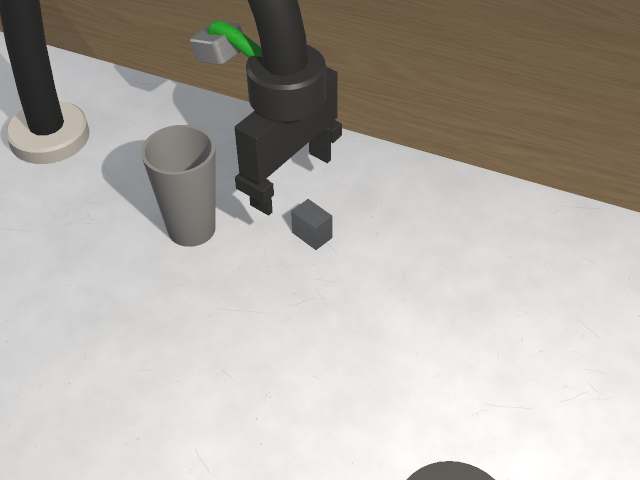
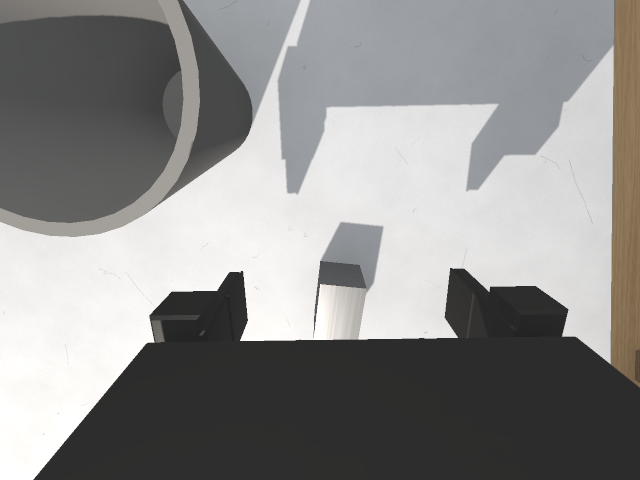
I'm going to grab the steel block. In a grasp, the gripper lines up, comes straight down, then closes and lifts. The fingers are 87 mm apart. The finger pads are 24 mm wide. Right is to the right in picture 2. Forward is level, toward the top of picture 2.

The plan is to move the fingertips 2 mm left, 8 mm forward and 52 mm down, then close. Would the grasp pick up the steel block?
No.

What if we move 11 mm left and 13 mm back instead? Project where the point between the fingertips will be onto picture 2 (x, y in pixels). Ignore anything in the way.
[319, 322]

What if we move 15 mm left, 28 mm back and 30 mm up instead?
[310, 400]

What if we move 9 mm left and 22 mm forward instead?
[325, 246]

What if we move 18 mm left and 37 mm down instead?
[308, 262]

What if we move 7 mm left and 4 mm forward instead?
[331, 285]

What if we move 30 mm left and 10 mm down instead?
[278, 284]

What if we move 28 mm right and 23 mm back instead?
[407, 340]

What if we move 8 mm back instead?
[345, 311]
